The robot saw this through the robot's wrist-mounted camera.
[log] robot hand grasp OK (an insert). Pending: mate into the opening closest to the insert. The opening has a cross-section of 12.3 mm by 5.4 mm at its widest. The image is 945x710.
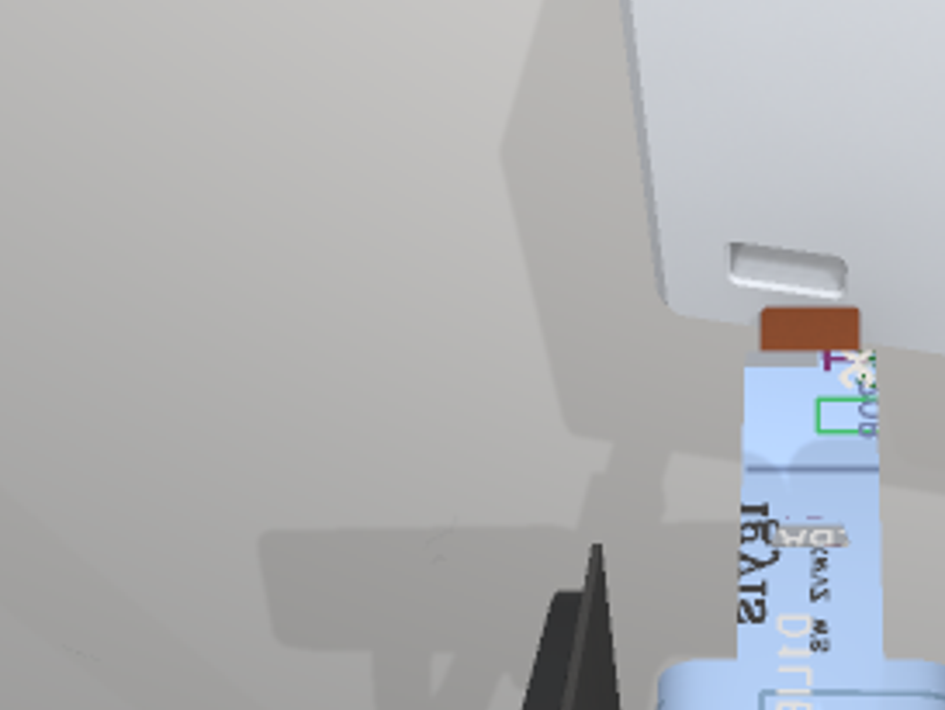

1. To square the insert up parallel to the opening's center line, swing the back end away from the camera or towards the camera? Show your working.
If it were straight, the insert would be seen about 50° from end-on
It's seen about 49° from end-on
Its back end leans 50 - 49 = 1° towards the camera, so its tip points away from the camera
Answer: away
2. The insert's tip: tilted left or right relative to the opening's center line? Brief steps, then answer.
Tip at [810, 318]
30 mm back along its center line: [810, 550]
If it were straight, that would be at [753, 546]
The difference has a component of 55.7 px right
At about 9.98 px/mm, that's 55.7 / 9.98 = 5.6 mm
Its back end leans asin(5.6 / 30) = 11° that way, so its tip points left
Answer: left
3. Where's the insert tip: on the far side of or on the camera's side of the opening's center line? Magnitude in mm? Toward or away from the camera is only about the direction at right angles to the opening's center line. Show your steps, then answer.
Tip at [810, 318], opening at [785, 270]
Gap along the axis ≈ 1.1 mm
Pushed straight in, it lands at [812, 310]
Its miss has a component of 31.8 px away from the camera
Scale that way ≈ 6.27 px/mm
Offset = 31.8 / 6.27 = 5.1 mm
Answer: far side, 5.1 mm
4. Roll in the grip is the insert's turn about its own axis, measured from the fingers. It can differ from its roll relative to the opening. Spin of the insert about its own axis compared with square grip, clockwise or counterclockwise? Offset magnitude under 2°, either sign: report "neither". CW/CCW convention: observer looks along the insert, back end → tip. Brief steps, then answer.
Across its tip, its midline runs from [763, 318] to [856, 318]
Square in the fingers, that would run from [763, 318] to [856, 318]
So it's rolled about 0°
Answer: neither
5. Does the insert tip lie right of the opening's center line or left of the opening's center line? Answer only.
right
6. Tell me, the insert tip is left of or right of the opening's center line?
right
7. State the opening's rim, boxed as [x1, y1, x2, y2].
[728, 244, 842, 296]
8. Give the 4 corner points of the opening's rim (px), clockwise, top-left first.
[728, 244], [842, 260], [841, 296], [730, 280]
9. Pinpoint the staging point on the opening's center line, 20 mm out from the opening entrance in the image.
[746, 419]
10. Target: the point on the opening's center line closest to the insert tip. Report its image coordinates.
[783, 278]
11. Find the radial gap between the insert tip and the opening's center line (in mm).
6.4 mm
